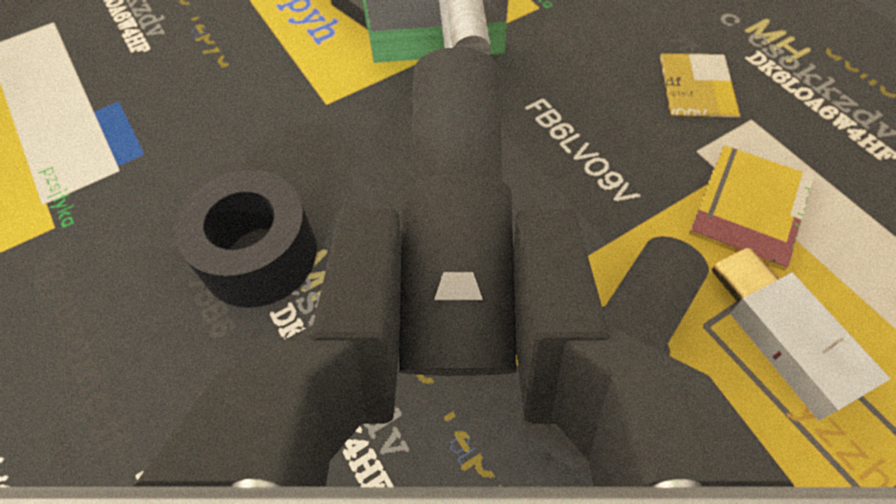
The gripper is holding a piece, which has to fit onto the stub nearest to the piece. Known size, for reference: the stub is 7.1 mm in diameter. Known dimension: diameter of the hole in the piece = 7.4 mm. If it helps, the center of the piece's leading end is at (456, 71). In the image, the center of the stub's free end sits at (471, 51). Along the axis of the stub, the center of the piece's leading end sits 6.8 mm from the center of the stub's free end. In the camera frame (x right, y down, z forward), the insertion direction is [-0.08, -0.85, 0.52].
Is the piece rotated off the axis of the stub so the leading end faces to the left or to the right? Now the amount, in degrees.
Right, 6°
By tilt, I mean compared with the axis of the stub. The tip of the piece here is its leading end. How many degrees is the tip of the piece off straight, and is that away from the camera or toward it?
16°, toward the camera
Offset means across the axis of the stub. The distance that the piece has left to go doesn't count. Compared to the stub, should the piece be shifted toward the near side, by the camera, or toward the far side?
Toward the far side, 1.9 mm.
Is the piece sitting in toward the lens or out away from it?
in
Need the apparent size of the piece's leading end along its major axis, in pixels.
86 px
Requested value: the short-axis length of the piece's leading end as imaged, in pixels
47 px
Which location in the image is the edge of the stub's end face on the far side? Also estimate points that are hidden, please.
(473, 65)
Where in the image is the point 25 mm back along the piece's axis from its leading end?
(457, 203)
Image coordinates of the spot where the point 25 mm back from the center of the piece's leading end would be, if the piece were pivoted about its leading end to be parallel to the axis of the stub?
(470, 182)
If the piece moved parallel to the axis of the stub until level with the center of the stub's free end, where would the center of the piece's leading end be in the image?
(453, 45)
